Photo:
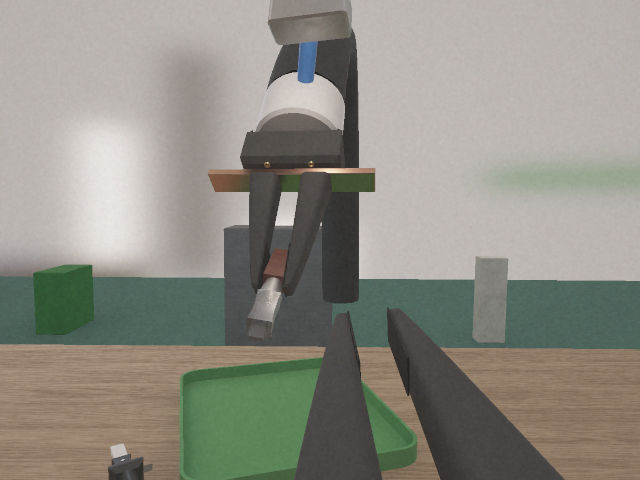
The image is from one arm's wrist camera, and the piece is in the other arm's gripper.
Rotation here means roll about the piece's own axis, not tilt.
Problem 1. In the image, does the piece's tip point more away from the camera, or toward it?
Toward
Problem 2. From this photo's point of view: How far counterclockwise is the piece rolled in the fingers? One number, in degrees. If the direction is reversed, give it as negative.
-10
